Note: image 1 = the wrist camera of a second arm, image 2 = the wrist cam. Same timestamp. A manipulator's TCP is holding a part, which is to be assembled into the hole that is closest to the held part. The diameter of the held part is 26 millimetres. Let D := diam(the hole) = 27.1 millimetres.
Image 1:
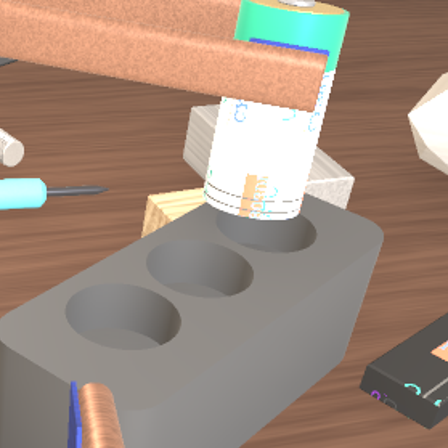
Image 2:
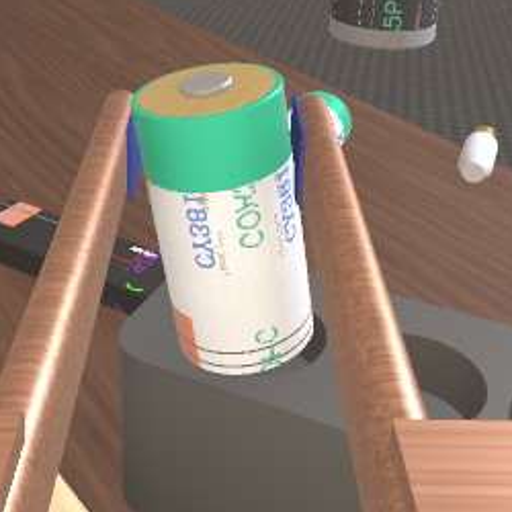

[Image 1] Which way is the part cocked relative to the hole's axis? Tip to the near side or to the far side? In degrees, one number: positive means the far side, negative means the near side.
-10
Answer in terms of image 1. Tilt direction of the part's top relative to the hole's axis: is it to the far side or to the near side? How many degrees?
10° to the far side
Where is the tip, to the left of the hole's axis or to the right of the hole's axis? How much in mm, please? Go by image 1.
5.4 mm left
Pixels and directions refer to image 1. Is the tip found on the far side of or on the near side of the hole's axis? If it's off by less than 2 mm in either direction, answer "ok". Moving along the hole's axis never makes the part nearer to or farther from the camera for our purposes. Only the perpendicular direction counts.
far side
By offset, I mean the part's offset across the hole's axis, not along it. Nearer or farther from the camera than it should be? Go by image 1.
farther
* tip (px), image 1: x=250, y=203
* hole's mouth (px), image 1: x=266, y=226
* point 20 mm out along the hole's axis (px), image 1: x=283, y=156
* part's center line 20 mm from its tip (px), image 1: x=267, y=128
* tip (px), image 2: x=246, y=330
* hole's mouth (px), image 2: x=259, y=331
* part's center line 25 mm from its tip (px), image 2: x=227, y=217
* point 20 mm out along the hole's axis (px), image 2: x=263, y=244
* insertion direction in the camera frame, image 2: [-0.03, 0.92, 0.39]
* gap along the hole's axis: 4.1 mm
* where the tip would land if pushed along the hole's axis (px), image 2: x=245, y=348
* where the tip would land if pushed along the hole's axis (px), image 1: x=247, y=217
